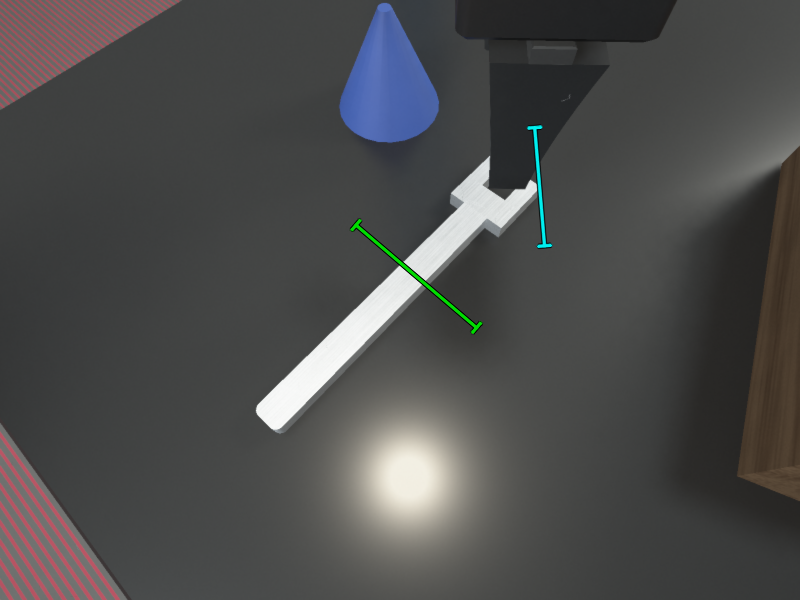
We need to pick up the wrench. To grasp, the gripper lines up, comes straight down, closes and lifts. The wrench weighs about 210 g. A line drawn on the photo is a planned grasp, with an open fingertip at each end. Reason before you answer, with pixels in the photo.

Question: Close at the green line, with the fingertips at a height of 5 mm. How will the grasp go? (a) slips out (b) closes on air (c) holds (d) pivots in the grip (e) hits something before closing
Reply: Open fingertips: [356, 225] and [476, 327]
Way in: clear.
The fingers overlap it by 4 mm from their tips.
Width at the pads: 14 mm
Once gripped, the pads press on it head-on.
Weight: about 210 g
Center of mass: [415, 274], 1 mm horizontally from the middle of where it's gripped
The pads can hold that.
Answer: c
